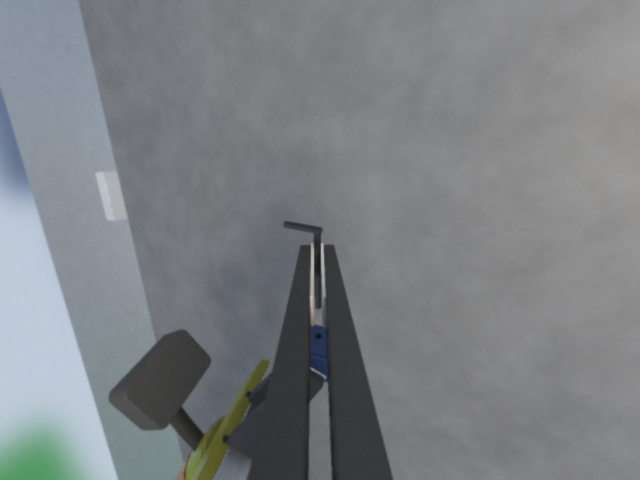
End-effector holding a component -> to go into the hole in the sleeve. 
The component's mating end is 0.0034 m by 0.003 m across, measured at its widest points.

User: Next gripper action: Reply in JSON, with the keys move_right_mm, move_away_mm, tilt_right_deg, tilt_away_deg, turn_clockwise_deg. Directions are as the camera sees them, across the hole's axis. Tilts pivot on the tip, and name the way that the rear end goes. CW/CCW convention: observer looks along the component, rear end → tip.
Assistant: {"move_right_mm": 0.0, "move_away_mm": -0.1, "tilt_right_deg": 0, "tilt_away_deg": 0, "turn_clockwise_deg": -7}
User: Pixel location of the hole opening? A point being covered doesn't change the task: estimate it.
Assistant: (318, 336)
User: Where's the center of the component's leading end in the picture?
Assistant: (318, 307)
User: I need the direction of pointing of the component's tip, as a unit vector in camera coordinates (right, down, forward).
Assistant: [0.01, 0.87, 0.50]
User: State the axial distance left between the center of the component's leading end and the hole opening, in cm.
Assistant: 2.0 cm
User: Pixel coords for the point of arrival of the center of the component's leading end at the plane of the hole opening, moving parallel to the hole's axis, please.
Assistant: (318, 335)
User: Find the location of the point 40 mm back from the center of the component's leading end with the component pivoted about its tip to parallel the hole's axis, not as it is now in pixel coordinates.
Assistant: (317, 234)
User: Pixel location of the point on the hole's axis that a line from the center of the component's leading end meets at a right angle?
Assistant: (318, 307)
